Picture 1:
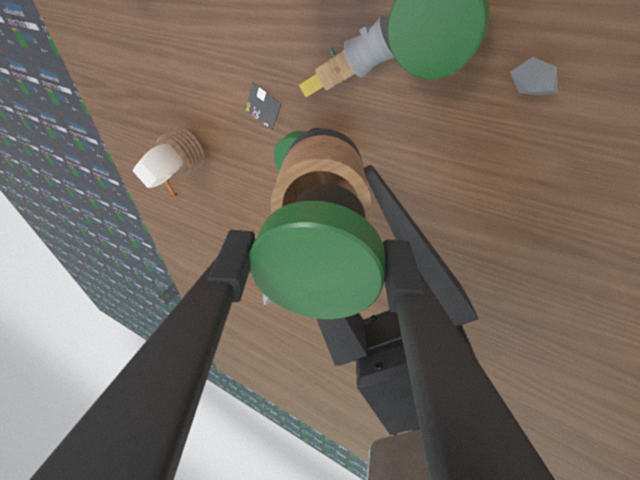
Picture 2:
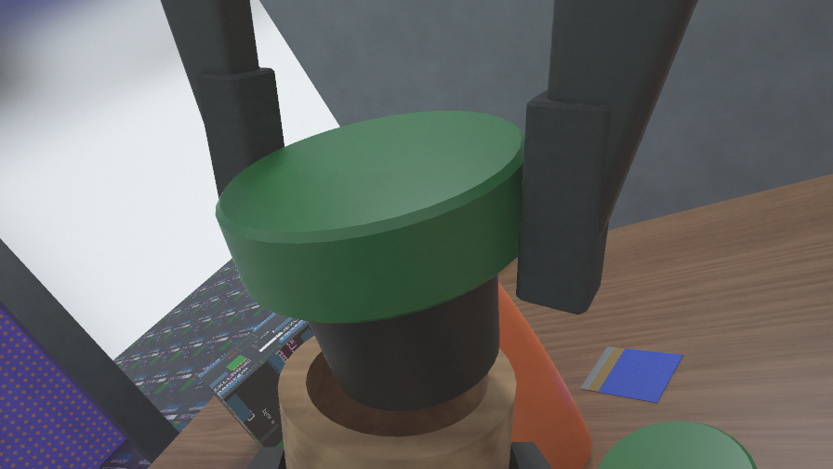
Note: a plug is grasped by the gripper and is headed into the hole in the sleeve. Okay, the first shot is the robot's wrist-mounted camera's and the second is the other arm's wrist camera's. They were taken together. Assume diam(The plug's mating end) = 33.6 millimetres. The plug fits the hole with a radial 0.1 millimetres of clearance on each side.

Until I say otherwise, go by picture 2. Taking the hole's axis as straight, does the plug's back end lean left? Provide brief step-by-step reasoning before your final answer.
Leading end at (415, 348)
30 mm back along its center line: (379, 197)
If it were straight, that would be at (416, 188)
The difference has a component of 37.5 px left
At about 6.34 px/mm, that's 37.5 / 6.34 = 5.9 mm
Its back end leans asin(5.9 / 30) = 11° that way, so its leading end points right
Final answer: Yes

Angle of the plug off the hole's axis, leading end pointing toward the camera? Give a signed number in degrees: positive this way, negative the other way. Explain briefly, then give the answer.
If it were straight, the plug would be seen about 57° from end-on
It's seen about 52° from end-on
Its back end leans 57 - 52 = 5° toward the camera, so its leading end points away from the camera
Final answer: -5

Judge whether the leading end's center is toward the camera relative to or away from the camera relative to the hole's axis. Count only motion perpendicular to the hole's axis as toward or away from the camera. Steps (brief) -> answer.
Picture 2: leading end at (415, 348), hole at (397, 372)
Picture 1: leading end at (329, 214), hole at (320, 207)
Let g be the gap along the axis, d the offset away from picture 2's camera, and s the offset to the right in picture 2
s ≈ 3.3 mm
In picture 2 it looks 4.3 mm out along the axis: 0.81 g + 0.58 d - 0.01 s = 4.3
In picture 1 it looks 2.6 mm out along the axis: 0.44 g - 0.77 d - 0.46 s = 2.6
Solving: g = 6.5 mm, d = -1.6 mm
Final answer: Toward

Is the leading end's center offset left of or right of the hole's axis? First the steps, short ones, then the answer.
Leading end at (415, 348), hole at (397, 372)
Gap along the axis ≈ 6.5 mm
Pushed straight in, it lands at (415, 378)
Its miss has a component of 17.8 px right
Scale that way ≈ 5.38 px/mm
Offset = 17.8 / 5.38 = 3.3 mm
Final answer: Right
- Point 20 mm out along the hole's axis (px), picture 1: (319, 230)
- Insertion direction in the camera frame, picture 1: [0.03, -0.52, 0.86]
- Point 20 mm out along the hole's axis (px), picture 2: (397, 276)
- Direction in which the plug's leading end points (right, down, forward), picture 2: [0.19, 0.87, 0.46]
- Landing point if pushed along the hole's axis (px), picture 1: (329, 207)
